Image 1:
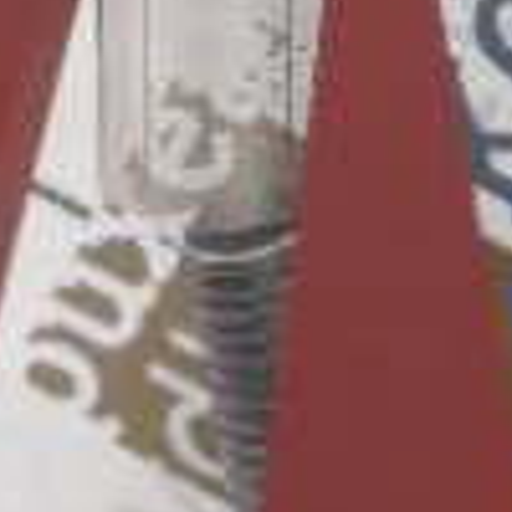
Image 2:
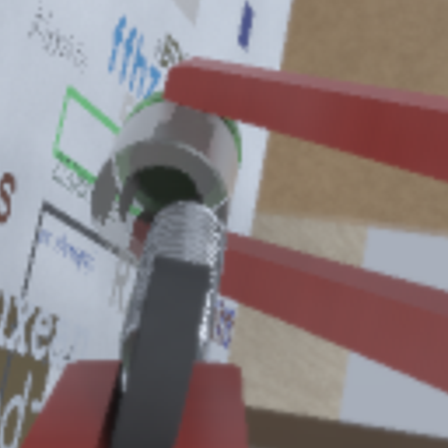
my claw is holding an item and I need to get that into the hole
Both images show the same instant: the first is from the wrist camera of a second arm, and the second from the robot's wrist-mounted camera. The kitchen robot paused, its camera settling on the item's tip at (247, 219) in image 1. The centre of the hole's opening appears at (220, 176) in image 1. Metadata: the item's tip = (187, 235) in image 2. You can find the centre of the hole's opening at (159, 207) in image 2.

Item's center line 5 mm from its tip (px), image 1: (263, 304)
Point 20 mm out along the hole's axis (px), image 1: (223, 507)
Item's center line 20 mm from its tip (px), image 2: (163, 347)
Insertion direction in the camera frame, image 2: [0.02, -0.14, 0.99]
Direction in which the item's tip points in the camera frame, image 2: [0.03, -0.31, 0.95]
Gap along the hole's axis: 0.8 mm
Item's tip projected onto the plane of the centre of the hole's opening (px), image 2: (188, 233)
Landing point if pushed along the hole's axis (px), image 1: (247, 205)
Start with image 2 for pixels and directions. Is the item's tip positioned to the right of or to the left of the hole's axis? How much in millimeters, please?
3.6 mm right
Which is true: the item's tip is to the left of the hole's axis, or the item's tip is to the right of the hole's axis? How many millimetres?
3.6 mm right
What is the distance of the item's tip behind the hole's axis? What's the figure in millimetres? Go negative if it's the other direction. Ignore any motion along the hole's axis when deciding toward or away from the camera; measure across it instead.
1.6
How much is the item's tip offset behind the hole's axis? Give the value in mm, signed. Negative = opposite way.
1.6
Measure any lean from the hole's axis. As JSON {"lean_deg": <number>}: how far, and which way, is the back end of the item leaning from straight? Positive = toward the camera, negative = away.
{"lean_deg": -10}
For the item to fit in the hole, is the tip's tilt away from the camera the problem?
No
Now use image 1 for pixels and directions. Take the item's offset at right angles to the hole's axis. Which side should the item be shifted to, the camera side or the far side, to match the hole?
The far side, 3.6 mm.
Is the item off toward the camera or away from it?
toward
